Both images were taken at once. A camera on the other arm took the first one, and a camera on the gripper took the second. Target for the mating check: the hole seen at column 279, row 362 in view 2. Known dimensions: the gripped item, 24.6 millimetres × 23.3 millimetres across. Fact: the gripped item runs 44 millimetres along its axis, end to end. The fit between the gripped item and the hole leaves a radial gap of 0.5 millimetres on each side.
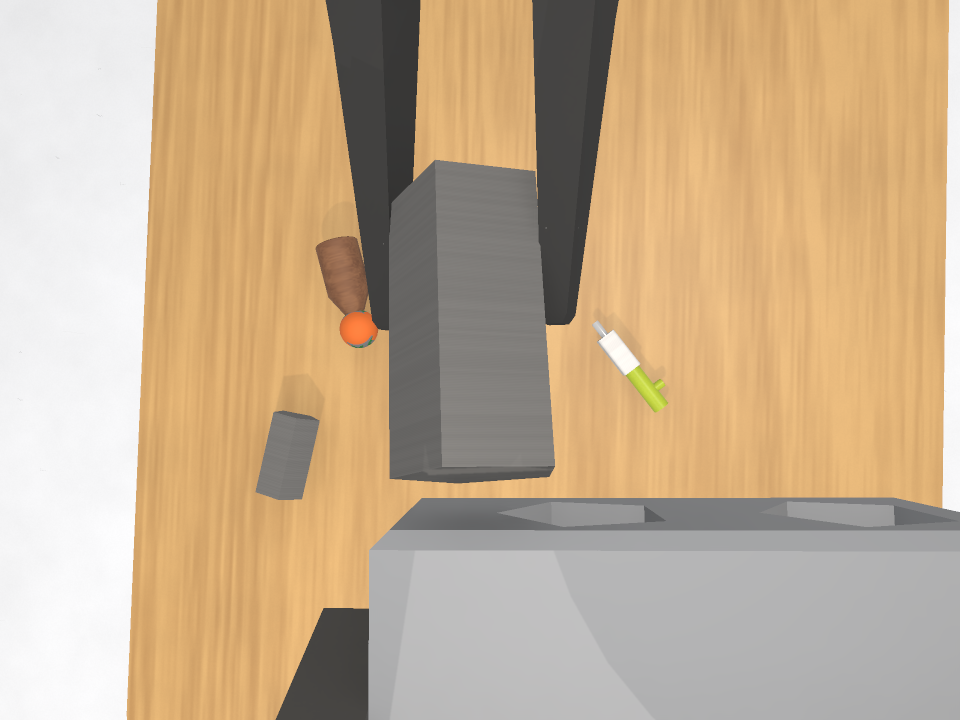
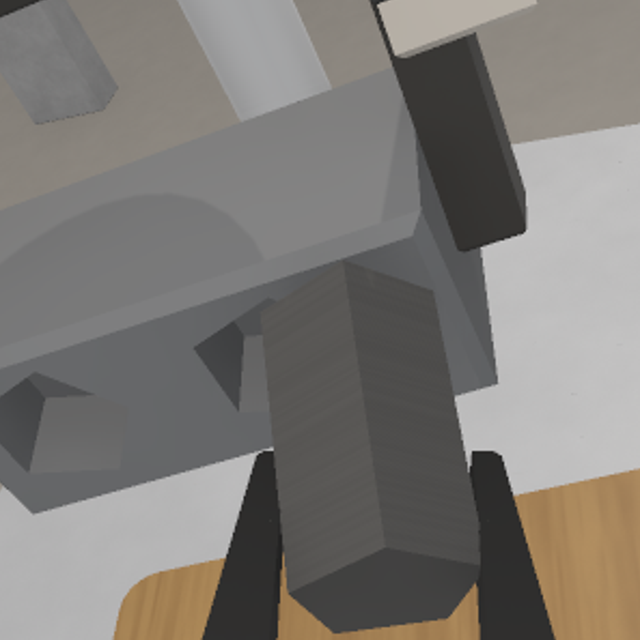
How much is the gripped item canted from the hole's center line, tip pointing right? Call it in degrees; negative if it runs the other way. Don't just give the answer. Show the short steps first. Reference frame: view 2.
Tip at (348, 319)
30 mm back along its center line: (375, 499)
If it were straight, that would be at (350, 479)
The difference has a component of 25.9 px right
At about 7.77 px/mm, that's 25.9 / 7.77 = 3.3 mm
Its back end leans asin(3.3 / 30) = 6° that way, so its tip points left
Answer: -6
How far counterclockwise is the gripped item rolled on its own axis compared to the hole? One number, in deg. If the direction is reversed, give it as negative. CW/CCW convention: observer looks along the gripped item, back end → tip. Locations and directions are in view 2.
0
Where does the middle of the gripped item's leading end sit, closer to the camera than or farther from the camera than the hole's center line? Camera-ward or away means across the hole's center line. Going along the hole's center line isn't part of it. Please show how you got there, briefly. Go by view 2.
View 2: tip at (348, 319), hole at (279, 362)
View 1: tip at (478, 475), hole at (583, 512)
Let g be the gap along the axis, d the offset away from view 2's camera, and s the offset to the right in view 2
s ≈ 10.3 mm
In view 2 it looks -6.7 mm out along the axis: 0.7 g + 0.71 d - 0.03 s = -6.7
In view 1 it looks 5.0 mm out along the axis: 0.99 g + 0.14 d + 0.05 s = 5.0
Solving: g = 6.7 mm, d = -15.6 mm
Answer: closer
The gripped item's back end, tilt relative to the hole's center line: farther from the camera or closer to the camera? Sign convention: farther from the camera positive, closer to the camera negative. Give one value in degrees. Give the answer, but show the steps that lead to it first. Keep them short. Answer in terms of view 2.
If it were straight, the gripped item would be seen about 43° from end-on
It's seen about 52° from end-on
Its back end leans 52 - 43 = 9° farther from the camera, so its tip points closer to the camera
Answer: 9
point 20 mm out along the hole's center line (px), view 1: (580, 384)
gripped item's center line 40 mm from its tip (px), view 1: (469, 221)
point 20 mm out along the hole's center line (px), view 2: (275, 458)
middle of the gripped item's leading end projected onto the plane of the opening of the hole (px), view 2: (348, 287)
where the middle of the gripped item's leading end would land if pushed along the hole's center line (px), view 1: (479, 523)
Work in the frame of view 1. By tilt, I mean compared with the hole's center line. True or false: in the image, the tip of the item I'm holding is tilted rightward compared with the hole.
True
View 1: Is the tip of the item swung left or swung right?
It's swung right.
